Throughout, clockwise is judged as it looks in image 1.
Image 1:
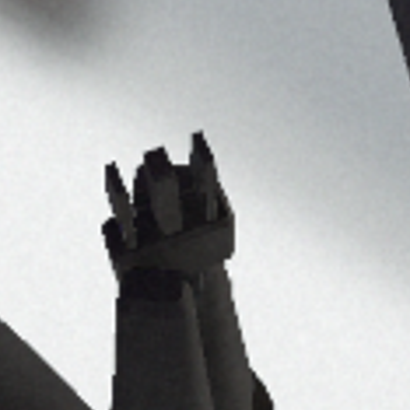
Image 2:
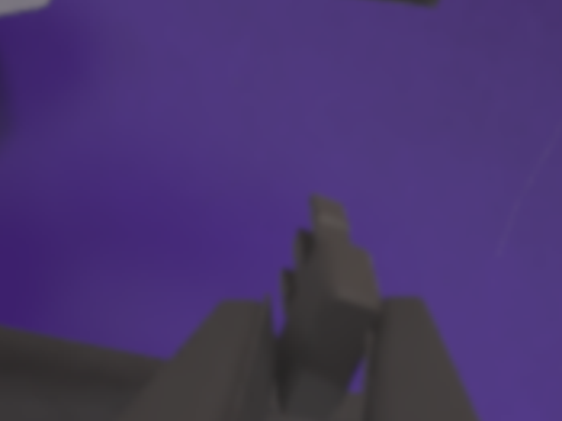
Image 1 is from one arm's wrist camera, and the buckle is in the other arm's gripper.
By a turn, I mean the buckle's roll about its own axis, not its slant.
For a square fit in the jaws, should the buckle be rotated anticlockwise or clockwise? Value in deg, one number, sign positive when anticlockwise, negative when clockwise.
-26.1
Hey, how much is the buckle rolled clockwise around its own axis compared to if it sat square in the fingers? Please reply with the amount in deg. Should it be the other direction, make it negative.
-26.1
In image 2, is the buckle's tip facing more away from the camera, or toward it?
away
